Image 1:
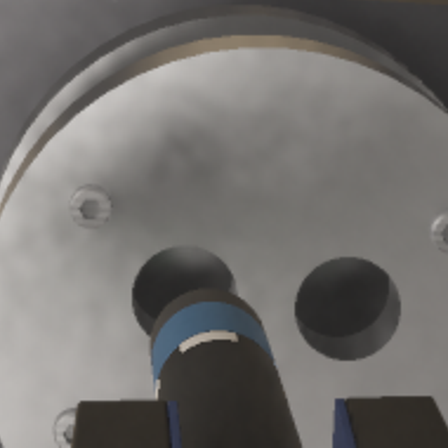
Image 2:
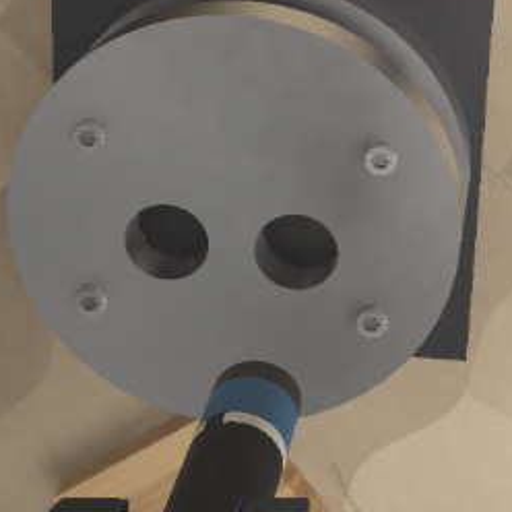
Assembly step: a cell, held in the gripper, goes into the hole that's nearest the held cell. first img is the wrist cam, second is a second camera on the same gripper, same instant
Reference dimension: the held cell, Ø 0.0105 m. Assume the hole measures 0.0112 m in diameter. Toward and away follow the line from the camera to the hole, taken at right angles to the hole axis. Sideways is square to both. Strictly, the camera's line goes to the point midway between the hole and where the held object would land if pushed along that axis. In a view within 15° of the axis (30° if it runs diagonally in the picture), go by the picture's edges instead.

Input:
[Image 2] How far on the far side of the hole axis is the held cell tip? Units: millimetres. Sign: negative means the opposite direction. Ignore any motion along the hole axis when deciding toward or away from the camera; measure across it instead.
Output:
5.4
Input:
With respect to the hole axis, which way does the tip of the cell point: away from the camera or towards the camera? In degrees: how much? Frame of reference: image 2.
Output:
1.3° towards
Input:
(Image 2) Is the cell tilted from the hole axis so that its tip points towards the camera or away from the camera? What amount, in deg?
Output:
1.3° towards
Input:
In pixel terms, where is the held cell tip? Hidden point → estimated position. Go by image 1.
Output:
(207, 344)
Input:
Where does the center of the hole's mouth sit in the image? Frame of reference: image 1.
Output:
(184, 297)
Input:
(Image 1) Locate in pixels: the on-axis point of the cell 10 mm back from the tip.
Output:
(219, 396)
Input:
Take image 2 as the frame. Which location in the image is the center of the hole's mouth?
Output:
(296, 252)
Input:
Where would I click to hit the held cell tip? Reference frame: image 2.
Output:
(257, 397)
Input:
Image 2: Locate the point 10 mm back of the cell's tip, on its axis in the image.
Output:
(237, 456)
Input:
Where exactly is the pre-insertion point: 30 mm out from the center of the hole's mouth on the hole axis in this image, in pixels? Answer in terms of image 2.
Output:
(243, 392)
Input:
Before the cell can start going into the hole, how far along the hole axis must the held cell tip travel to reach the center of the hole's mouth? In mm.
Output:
23.0 mm
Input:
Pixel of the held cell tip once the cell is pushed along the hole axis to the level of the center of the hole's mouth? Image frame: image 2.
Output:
(296, 289)
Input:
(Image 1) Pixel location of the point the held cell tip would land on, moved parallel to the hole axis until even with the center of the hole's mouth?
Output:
(186, 245)
